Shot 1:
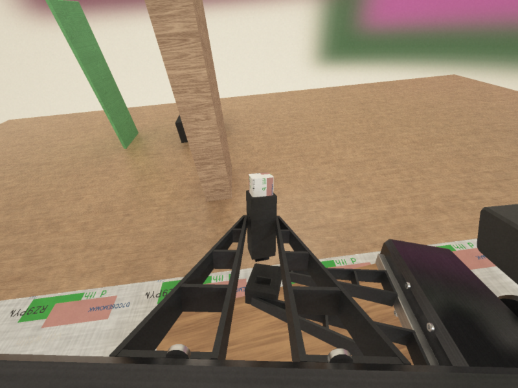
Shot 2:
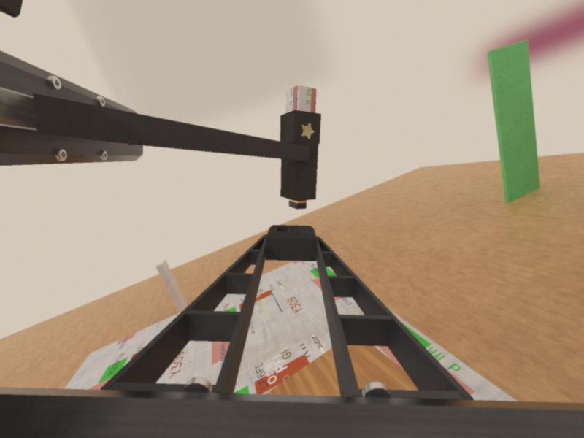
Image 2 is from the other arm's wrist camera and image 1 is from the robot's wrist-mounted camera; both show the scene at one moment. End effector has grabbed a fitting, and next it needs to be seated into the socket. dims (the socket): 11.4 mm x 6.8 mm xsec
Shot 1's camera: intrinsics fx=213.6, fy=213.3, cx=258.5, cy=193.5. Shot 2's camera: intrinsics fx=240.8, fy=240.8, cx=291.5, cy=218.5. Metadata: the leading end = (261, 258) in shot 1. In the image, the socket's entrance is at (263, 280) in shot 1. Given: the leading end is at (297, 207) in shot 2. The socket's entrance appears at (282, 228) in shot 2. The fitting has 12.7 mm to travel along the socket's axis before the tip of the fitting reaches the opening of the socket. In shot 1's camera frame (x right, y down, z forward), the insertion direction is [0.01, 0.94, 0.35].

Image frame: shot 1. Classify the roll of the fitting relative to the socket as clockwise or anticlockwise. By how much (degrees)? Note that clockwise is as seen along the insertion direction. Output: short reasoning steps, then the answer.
Across its leading end, its midline runs from (254, 259) to (267, 257)
Matched to the socket, that would run from (254, 257) to (267, 259)
So it's rolled about 28° anticlockwise
Answer: anticlockwise, 28 degrees
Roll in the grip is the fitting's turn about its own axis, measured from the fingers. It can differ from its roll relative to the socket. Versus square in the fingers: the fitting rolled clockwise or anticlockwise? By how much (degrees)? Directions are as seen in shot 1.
anticlockwise, 16 degrees
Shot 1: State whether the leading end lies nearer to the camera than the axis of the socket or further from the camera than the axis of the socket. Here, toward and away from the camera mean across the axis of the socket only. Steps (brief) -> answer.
Shot 1: leading end at (261, 258), socket at (263, 280)
Shot 2: leading end at (297, 207), socket at (282, 228)
Let g be the gap along the axis, d the offset away from shot 1's camera, and s the offset to the right in shot 1
s ≈ -1.3 mm
In shot 1 it looks 15.7 mm out along the axis: 0.74 g + 0.68 d = 15.7
In shot 2 it looks 9.0 mm across the axis (right is positive): 0.98 d + 0.18 s = 9.0
Solving: g = 12.6 mm, d = 9.4 mm
Answer: further
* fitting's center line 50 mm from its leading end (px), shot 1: (260, 197)
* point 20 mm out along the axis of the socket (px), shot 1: (263, 258)
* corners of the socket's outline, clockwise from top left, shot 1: (256, 276), (271, 278), (269, 285), (254, 282)
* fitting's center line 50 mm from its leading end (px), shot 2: (300, 120)
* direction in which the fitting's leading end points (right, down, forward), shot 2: [-0.03, 0.97, 0.22]
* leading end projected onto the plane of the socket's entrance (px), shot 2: (296, 227)
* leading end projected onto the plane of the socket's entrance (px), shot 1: (261, 271)
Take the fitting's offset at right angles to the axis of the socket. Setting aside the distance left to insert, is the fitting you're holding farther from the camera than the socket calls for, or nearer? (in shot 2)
Farther
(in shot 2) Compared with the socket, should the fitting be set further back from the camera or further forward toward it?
Further forward
